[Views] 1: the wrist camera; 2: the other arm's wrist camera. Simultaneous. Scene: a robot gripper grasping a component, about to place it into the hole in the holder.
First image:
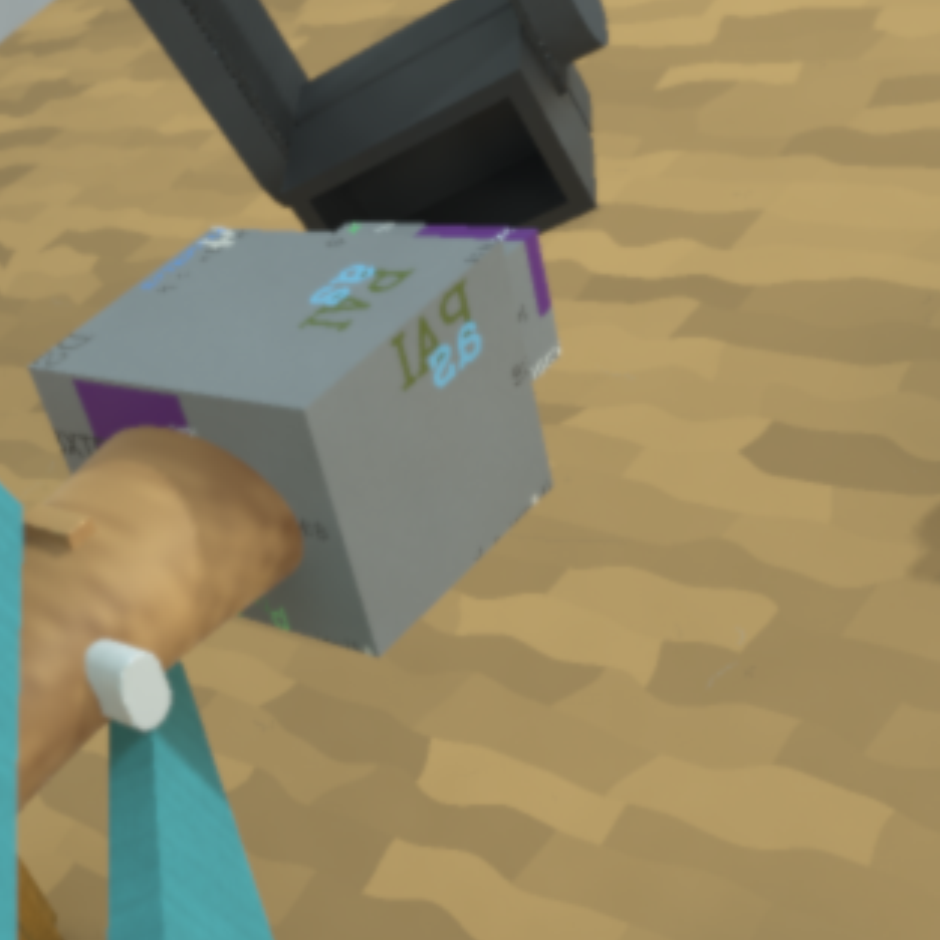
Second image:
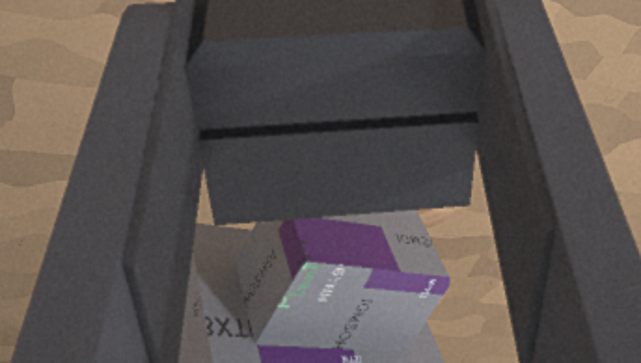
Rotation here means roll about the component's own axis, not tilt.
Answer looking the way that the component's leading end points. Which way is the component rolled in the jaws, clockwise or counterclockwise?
clockwise
